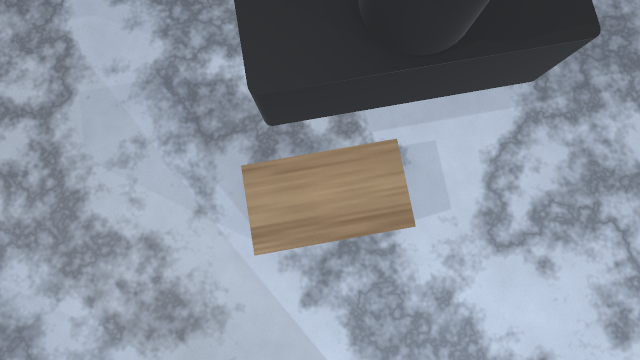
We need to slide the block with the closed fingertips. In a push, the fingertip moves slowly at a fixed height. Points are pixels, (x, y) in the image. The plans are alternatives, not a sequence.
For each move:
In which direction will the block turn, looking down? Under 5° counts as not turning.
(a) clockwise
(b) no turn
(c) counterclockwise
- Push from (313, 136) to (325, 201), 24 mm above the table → b
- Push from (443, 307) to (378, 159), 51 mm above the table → c
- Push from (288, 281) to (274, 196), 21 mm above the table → a
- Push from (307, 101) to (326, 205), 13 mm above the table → b
